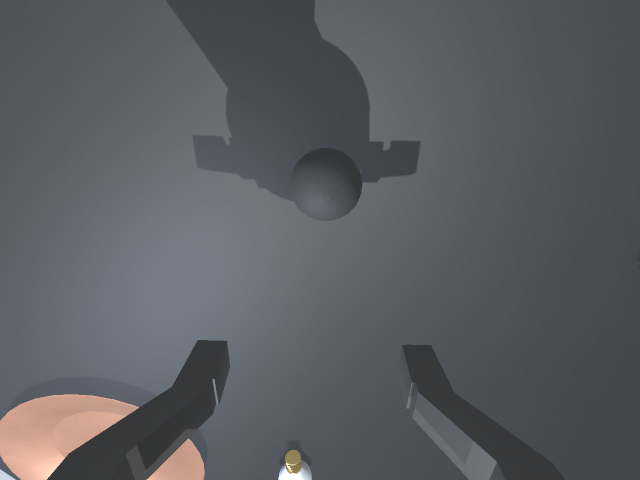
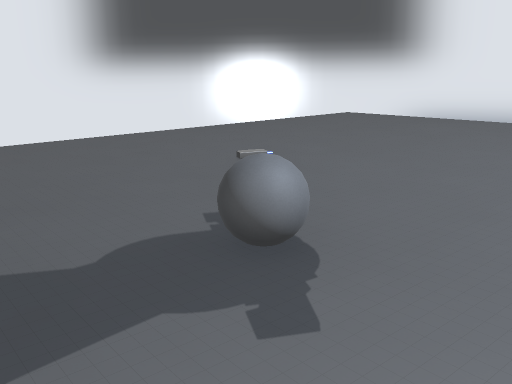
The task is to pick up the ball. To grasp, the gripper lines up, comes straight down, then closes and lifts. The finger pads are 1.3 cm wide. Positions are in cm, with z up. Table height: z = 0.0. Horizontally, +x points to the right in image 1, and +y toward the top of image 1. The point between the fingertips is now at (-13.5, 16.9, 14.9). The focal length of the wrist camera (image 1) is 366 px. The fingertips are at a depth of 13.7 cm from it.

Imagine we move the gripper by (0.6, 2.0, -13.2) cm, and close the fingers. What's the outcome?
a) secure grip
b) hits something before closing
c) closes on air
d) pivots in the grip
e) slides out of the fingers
a

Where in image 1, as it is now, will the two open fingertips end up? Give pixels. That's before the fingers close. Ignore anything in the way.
(278, 183) and (375, 185)
